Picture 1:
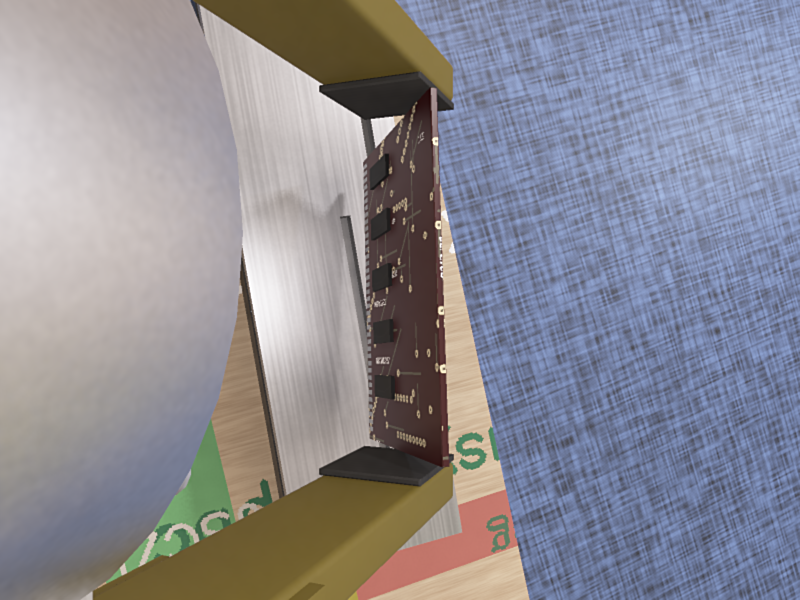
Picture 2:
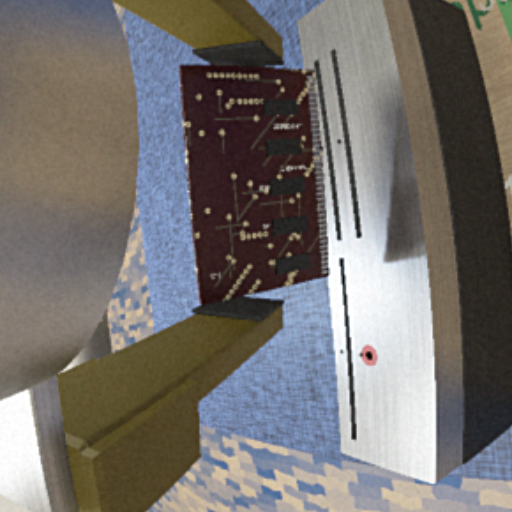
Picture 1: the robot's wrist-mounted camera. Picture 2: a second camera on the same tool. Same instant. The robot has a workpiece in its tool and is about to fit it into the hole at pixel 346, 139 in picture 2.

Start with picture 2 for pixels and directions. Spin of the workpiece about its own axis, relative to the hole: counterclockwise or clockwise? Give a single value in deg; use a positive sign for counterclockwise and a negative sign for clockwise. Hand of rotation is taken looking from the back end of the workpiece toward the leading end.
-10

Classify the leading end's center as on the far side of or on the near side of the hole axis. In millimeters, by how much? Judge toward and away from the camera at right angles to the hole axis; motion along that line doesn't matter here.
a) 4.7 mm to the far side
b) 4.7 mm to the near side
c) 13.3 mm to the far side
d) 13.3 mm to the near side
b

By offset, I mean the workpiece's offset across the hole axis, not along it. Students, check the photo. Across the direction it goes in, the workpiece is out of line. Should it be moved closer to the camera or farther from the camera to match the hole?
Farther

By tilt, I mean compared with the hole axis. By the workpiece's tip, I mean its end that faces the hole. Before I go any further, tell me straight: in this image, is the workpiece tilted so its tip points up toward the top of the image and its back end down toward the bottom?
Yes

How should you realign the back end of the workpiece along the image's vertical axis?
Tilt it up

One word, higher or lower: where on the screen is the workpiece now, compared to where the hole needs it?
lower

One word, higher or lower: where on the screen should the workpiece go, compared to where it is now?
higher

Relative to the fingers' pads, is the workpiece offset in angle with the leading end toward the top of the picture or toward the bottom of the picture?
Up

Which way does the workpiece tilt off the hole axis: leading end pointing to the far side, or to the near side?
Near side
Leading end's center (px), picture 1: (368, 297)
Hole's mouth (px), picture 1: (367, 344)
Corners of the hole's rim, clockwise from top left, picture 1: (340, 217), (350, 215), (393, 469), (383, 471)
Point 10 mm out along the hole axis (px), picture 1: (374, 346)
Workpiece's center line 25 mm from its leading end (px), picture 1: (396, 287)
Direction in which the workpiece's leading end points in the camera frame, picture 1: [-0.32, 0.09, 0.94]
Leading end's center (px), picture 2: (322, 173)
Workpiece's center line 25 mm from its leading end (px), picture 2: (265, 178)
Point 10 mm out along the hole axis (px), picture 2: (328, 137)
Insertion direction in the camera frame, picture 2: [0.85, 0.00, 0.52]
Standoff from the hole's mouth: 16.0 mm
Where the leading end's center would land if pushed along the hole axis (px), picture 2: (352, 174)
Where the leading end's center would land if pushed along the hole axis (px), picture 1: (357, 297)
